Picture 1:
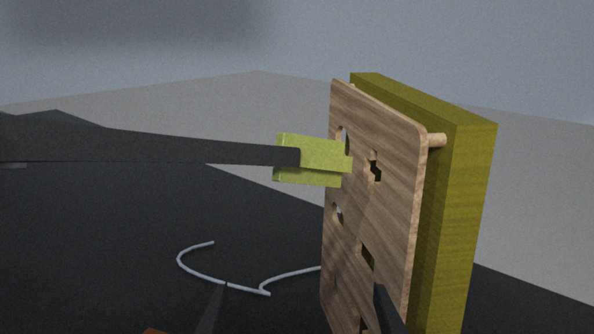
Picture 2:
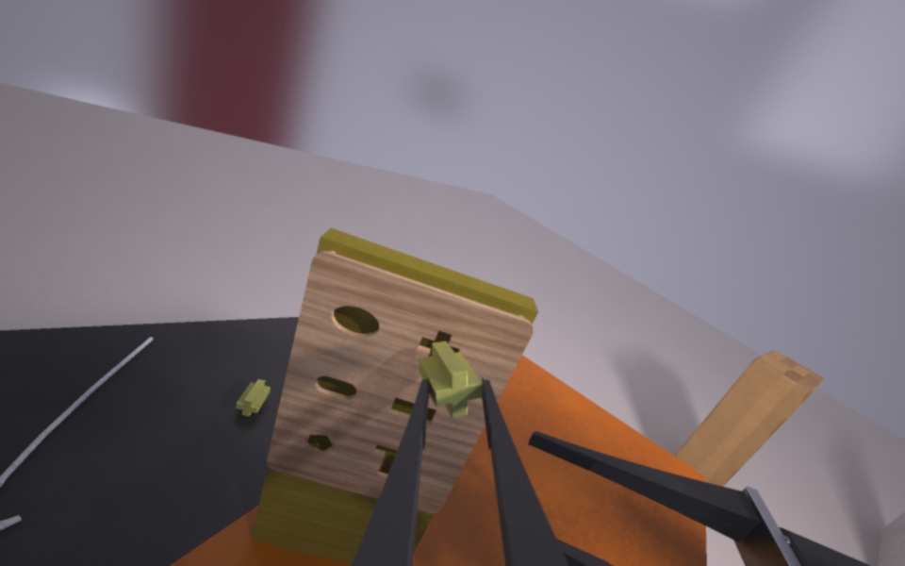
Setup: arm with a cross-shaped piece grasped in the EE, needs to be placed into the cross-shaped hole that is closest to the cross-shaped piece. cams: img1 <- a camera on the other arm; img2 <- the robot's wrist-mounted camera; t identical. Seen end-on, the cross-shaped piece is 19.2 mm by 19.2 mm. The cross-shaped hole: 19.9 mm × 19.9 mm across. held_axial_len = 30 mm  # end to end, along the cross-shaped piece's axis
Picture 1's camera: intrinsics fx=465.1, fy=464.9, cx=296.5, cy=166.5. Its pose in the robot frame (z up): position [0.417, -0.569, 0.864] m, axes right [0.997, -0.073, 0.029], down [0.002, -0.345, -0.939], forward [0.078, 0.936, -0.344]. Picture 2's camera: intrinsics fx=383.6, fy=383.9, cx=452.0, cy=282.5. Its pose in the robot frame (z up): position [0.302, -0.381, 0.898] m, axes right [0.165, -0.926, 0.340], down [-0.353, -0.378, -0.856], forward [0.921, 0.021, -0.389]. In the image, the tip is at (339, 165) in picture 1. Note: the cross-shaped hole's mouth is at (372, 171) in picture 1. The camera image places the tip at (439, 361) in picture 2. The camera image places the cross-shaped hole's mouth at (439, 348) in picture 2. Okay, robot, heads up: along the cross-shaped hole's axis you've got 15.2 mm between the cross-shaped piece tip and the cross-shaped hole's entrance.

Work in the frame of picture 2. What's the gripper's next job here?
Tilt the cross-shaped piece's rear end 17.8° left and 11.1° to the far side, pivoting on its tip. Twist it 19.7° clockwise, as seen from its rear end. Shift the cross-shaped piece 1 mm left and 3 mm to the far side. Then slide it straight in.
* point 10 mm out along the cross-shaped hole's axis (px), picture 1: (350, 172)
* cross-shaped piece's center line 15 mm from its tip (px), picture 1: (309, 161)
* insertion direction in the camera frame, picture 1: [0.98, -0.05, 0.21]
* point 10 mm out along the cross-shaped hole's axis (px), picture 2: (437, 360)
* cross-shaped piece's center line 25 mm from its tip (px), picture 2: (455, 388)
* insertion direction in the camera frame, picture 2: [0.03, -0.40, 0.91]
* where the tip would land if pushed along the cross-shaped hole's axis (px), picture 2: (441, 343)
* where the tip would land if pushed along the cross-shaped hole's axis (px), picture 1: (372, 163)
